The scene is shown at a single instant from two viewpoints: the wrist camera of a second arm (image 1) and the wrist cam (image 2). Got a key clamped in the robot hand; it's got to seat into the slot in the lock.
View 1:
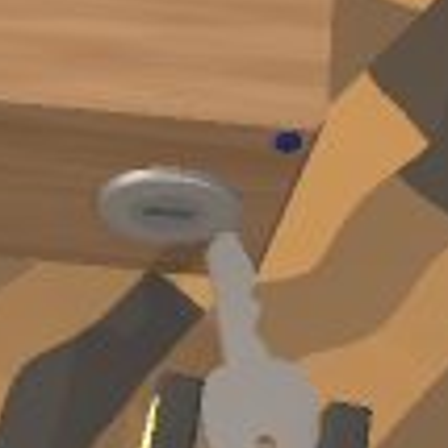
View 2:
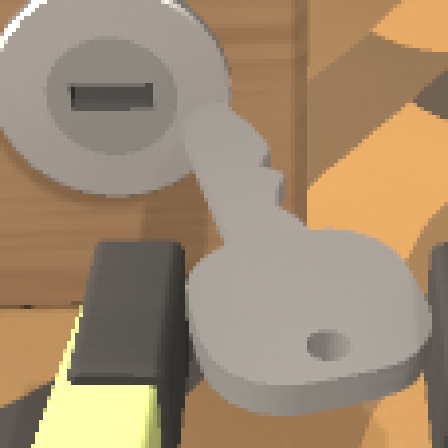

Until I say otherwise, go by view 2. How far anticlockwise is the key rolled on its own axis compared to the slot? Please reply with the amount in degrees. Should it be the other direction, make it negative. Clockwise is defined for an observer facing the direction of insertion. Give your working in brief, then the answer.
Across its tip, its midline runs from [203, 115] to [225, 112]
Matched to the slot, that would run from [203, 115] to [225, 112]
So it's rolled about 0°
Answer: 0
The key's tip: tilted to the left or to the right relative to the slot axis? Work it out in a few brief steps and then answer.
Tip at [214, 113]
30 mm back along its center line: [287, 271]
If it were straight, that would be at [220, 274]
The difference has a component of 66.8 px to the right
At about 10.51 px/mm, that's 66.8 / 10.51 = 6.4 mm
Its back end leans asin(6.4 / 30) = 12° that way, so its tip points to the left
Answer: Left
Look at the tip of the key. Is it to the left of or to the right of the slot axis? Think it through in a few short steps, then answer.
Tip at [214, 113], slot at [112, 97]
Gap along the axis ≈ 3.2 mm
Pushed straight in, it lands at [213, 99]
Its miss has a component of 101.8 px to the right
Scale that way ≈ 8.89 px/mm
Offset = 101.8 / 8.89 = 11.5 mm
Answer: Right
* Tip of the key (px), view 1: [227, 234]
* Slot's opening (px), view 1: [168, 212]
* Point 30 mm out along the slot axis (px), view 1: [158, 357]
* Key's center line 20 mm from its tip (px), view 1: [243, 331]
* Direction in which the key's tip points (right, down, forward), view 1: [-0.10, -0.95, 0.28]
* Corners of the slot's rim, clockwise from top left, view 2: [68, 85], [152, 83], [154, 109], [72, 111]
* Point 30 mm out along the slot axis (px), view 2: [99, 253]
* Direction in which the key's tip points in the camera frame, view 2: [-0.30, -0.63, 0.72]
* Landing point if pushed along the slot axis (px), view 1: [228, 220]
